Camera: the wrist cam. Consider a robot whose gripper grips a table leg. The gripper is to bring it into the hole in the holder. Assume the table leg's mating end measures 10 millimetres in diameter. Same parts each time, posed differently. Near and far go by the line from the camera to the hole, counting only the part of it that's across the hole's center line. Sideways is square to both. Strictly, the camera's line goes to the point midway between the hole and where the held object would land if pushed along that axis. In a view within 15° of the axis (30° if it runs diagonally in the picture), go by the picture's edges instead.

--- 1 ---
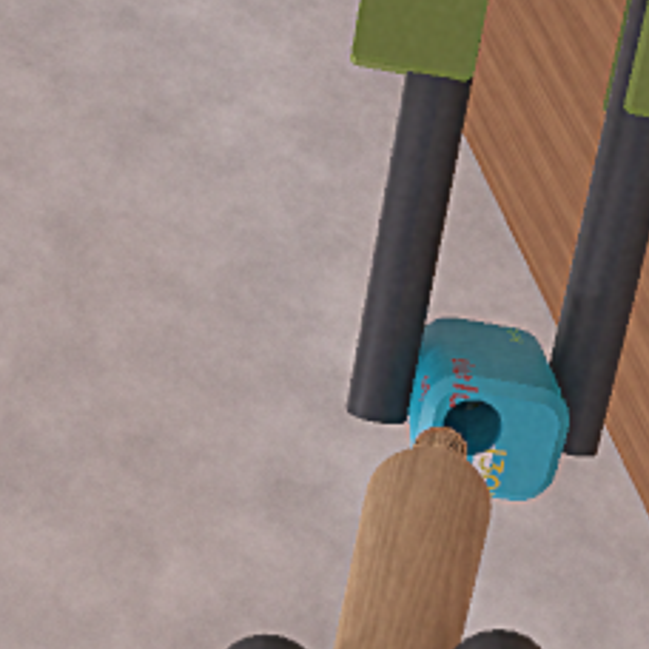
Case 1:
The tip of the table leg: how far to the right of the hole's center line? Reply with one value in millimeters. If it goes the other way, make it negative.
-6.5
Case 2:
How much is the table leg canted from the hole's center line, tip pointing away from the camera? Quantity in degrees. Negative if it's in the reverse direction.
+2
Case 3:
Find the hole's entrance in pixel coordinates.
[472, 427]

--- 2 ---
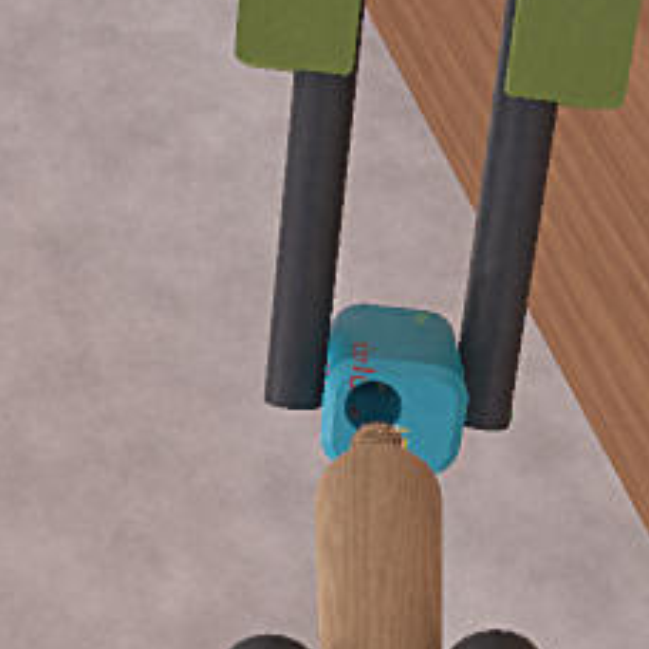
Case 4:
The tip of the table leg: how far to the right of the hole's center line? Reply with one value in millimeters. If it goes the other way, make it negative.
+0.6
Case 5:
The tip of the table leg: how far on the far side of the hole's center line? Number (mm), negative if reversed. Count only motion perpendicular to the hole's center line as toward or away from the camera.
0.0
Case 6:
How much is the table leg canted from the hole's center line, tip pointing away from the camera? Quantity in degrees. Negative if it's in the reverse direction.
0
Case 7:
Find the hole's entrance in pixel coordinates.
[373, 407]

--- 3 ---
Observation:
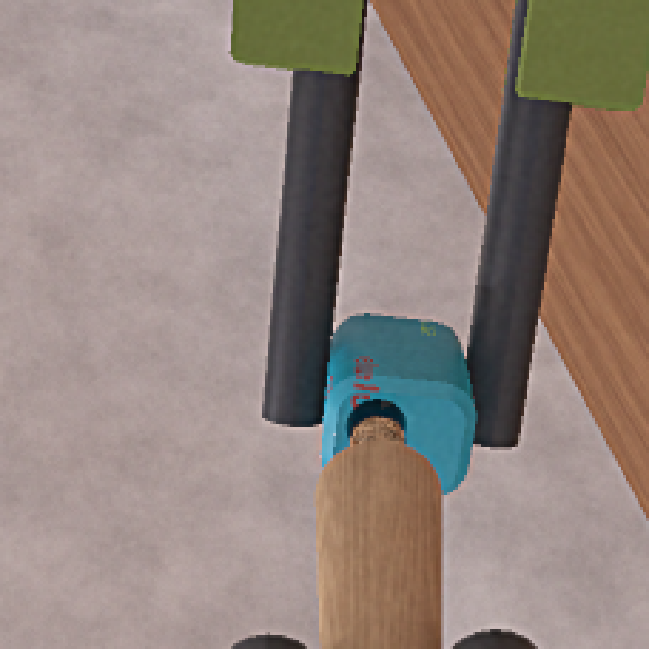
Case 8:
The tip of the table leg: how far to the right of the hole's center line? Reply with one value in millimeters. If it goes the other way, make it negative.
+0.1
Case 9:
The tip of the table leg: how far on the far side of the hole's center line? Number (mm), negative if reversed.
-0.1
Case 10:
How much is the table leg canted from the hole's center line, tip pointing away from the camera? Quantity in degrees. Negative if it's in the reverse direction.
0
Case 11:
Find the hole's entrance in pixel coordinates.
[376, 427]

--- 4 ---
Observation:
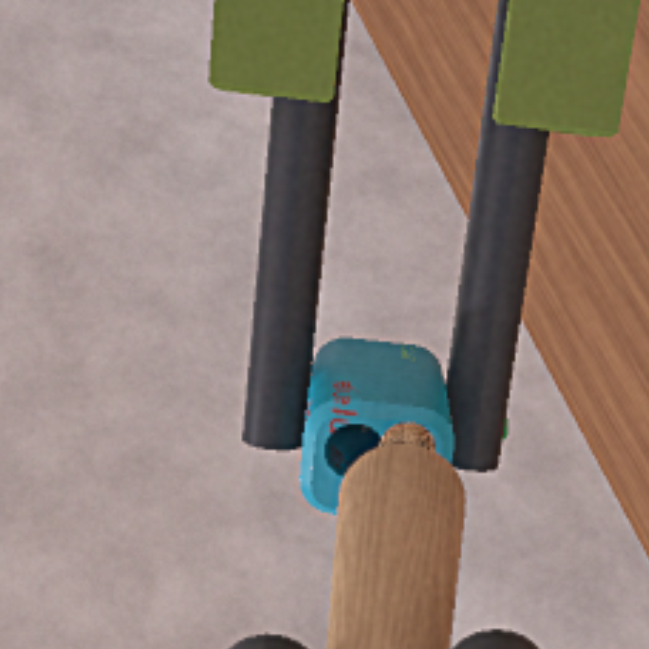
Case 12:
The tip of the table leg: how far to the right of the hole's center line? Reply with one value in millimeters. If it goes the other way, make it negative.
+9.6
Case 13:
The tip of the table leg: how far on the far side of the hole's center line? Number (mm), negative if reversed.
-3.2
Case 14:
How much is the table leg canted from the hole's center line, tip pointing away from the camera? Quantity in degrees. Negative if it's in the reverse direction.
0
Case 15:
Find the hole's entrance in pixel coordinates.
[354, 451]

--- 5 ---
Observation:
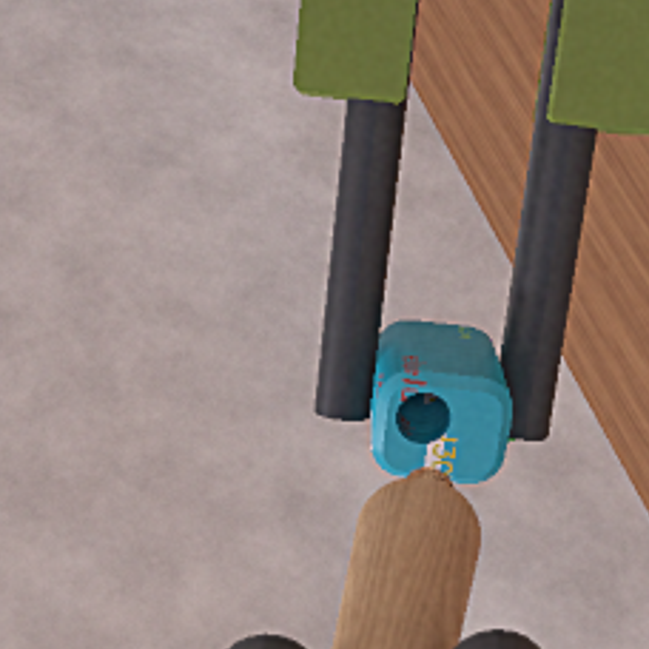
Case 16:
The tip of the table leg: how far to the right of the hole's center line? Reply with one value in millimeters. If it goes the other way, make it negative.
-0.8
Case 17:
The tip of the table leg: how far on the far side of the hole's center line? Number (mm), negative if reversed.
+2.6
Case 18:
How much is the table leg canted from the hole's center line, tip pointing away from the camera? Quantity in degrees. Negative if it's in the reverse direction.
+7
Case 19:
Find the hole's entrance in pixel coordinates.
[423, 418]

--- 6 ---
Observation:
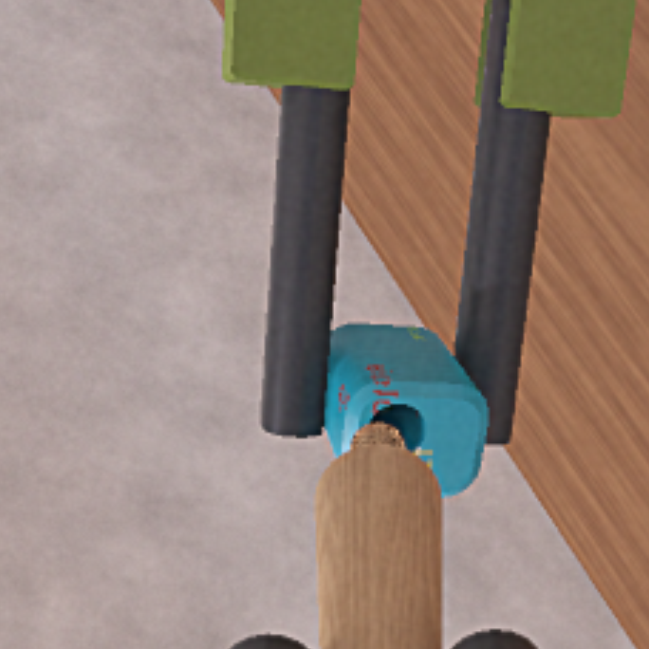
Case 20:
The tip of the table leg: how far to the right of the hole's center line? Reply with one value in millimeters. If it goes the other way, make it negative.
-4.4
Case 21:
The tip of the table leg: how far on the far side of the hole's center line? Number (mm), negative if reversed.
-3.8
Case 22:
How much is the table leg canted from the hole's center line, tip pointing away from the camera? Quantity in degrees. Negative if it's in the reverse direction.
+4
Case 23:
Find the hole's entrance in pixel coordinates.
[396, 431]

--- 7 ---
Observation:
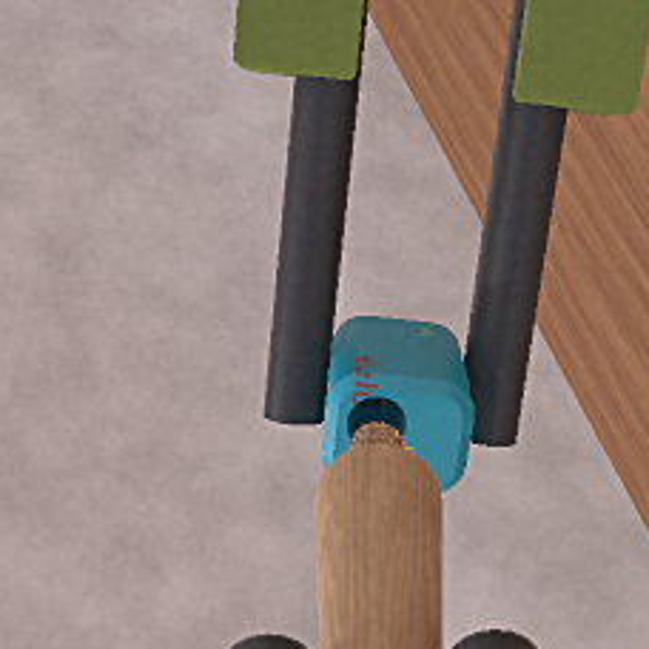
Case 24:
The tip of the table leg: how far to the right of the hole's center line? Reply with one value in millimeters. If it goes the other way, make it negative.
0.0
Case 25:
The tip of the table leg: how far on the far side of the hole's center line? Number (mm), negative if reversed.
0.0
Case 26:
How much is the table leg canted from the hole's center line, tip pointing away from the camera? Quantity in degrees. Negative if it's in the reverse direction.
0
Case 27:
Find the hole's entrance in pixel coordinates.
[376, 424]

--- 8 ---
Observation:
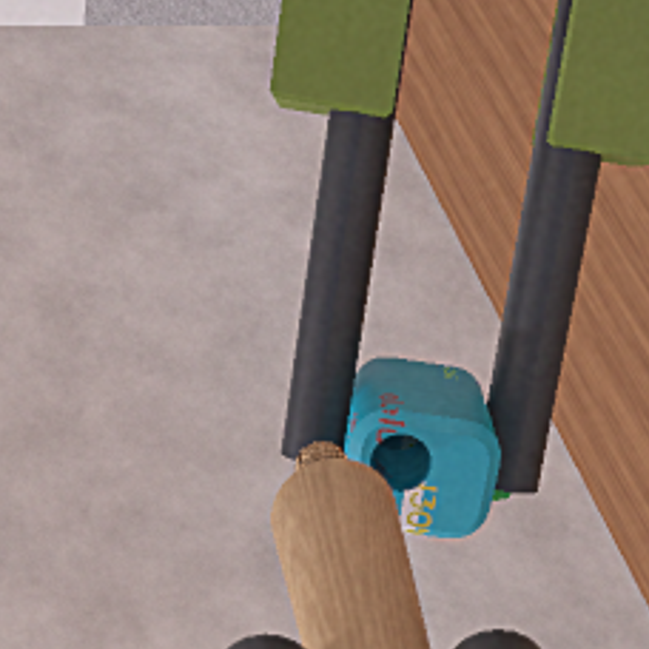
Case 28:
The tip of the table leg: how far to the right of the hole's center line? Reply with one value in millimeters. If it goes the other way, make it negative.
-14.2
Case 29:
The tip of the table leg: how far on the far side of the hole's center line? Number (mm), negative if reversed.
-0.4
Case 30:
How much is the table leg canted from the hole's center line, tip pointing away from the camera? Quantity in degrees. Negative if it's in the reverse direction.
-1
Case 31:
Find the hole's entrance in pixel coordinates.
[400, 463]
